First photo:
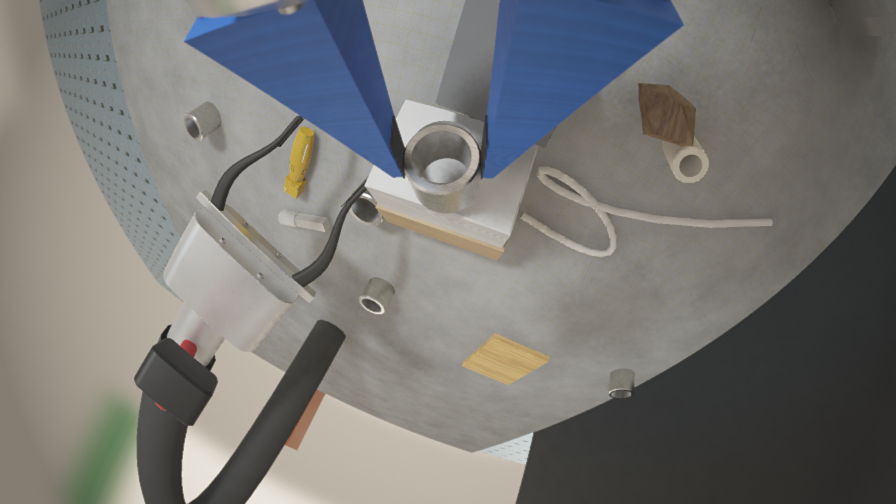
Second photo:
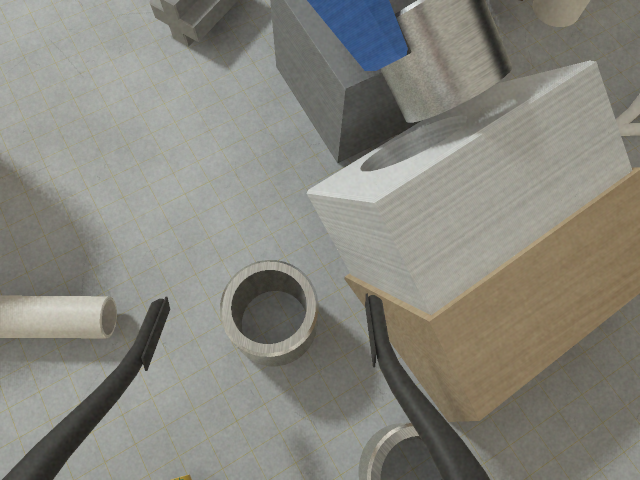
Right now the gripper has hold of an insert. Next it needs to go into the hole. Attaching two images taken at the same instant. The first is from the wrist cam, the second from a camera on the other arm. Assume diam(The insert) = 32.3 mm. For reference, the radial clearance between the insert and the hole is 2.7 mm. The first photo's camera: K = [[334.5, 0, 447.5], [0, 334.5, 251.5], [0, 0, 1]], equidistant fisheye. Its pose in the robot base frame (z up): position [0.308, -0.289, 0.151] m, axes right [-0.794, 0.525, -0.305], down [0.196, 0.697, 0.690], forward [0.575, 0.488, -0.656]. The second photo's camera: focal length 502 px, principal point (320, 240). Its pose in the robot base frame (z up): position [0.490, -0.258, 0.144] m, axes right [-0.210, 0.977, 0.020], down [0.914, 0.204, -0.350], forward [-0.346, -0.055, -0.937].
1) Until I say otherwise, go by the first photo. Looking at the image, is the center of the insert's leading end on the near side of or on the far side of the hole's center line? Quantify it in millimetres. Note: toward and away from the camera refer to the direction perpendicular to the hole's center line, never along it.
22 mm to the near side

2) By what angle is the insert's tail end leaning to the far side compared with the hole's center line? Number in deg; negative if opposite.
0
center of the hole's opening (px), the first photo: (443, 150)
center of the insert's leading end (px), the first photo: (446, 181)
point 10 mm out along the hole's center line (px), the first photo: (442, 141)
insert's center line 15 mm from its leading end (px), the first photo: (443, 169)
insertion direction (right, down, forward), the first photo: [0.03, 0.16, 0.99]
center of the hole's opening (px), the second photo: (411, 143)
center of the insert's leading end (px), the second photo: (456, 93)
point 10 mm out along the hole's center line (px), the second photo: (398, 115)
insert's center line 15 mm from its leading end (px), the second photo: (434, 45)
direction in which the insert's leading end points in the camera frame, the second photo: [0.49, 0.82, 0.30]
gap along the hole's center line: 10 mm
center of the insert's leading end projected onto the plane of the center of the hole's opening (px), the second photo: (469, 124)
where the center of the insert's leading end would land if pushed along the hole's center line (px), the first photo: (446, 188)

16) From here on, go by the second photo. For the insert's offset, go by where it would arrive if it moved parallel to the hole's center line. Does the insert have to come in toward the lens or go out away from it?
out

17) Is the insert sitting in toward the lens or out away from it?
in

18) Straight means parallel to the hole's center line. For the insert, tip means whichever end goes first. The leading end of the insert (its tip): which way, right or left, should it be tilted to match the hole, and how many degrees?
Left, 2°
